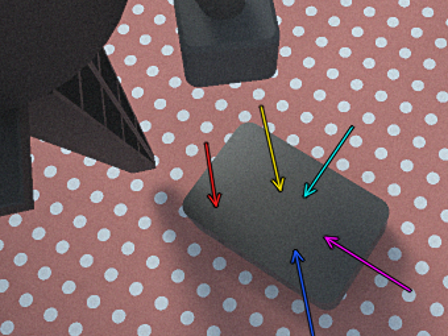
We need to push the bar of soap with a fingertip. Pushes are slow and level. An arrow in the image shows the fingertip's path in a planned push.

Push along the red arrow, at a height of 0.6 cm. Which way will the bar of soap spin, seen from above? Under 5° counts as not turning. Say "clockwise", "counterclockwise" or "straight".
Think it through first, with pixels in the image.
The push goes from [206, 143] to [215, 205].
In the image, it goes mostly down.
The center of mass is at [287, 215].
The push's line passes left of the center of mass.
Pushing down, left of the center of mass, turns it counterclockwise.
Answer: counterclockwise
